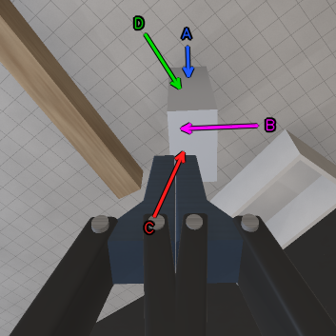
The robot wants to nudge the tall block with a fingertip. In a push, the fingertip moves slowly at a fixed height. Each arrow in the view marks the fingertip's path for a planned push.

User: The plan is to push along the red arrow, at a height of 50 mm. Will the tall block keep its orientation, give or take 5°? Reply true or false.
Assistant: true

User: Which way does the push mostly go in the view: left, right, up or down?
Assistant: up
